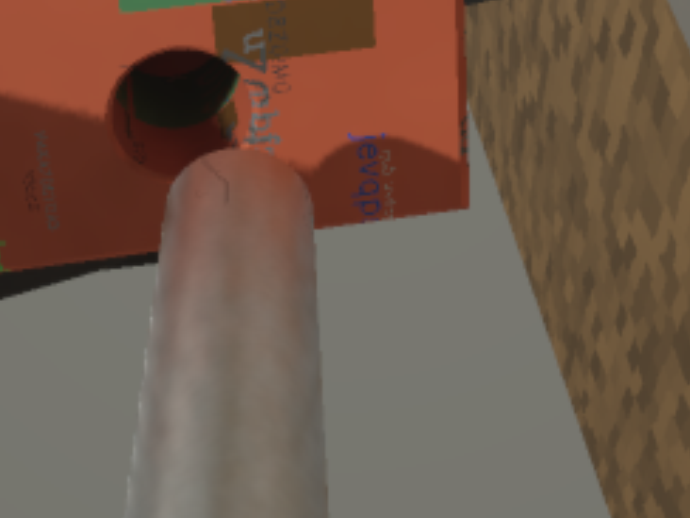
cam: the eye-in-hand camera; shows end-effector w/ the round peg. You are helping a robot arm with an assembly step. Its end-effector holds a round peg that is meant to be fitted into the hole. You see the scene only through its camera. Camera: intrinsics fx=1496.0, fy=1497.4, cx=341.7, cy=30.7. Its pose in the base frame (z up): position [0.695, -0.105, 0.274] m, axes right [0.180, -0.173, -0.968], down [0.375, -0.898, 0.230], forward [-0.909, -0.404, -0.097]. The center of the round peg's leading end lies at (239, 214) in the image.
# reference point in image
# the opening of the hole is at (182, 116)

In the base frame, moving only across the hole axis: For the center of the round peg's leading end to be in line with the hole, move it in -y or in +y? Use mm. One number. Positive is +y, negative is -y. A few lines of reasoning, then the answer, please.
Move right ≈ -3.1 mm, along [0.01, -0.05, -1.00]
Move away from the camera ≈ -3.0 mm, along [0.00, -1.00, 0.05]
y: -3.1 × -0.05 + -3.0 × -1.0 = 3.2 mm
So: +3.2

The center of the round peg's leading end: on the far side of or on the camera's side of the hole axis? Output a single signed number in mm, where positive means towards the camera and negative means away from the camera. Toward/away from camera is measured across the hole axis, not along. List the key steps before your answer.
Leading end at (239, 214), hole at (182, 116)
Gap along the axis ≈ 13.2 mm
Pushed straight in, it lands at (223, 140)
Its miss has a component of 31.4 px away from the camera
Scale that way ≈ 10.31 px/mm
Offset = 31.4 / 10.31 = 3.0 mm
So: -3.0

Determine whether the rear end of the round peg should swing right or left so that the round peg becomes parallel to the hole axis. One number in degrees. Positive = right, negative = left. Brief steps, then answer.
Leading end at (239, 214)
30 mm back along its center line: (229, 457)
If it were straight, that would be at (290, 453)
The difference has a component of 60.2 px left
At about 16.45 px/mm, that's 60.2 / 16.45 = 3.7 mm
Its rear end leans asin(3.7 / 30) = 7° that way, so its leading end points right
So: +7

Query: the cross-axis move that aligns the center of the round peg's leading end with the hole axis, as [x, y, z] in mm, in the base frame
[0.0, 3.2, 2.9]

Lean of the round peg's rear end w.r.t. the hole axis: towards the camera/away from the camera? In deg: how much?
Towards, 1 degree

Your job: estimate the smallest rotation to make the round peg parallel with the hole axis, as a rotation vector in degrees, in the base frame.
[0, 7, -1]

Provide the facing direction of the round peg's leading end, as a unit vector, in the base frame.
[-0.99, -0.02, -0.13]

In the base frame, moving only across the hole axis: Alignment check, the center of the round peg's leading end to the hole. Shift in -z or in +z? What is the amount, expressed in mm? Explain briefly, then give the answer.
Move right ≈ -3.1 mm, along [0.01, -0.05, -1.00]
Move away from the camera ≈ -3.0 mm, along [0.00, -1.00, 0.05]
z: -3.1 × -1.0 + -3.0 × 0.05 = 3.0 mm
So: +z, 3.0 mm
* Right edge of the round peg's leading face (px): (312, 203)
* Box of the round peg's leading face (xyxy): [165, 148, 312, 277]
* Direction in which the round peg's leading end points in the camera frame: [-0.04, -0.38, 0.92]
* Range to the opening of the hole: 13.0 cm
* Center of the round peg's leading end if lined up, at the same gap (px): (194, 188)
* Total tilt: 7 degrees
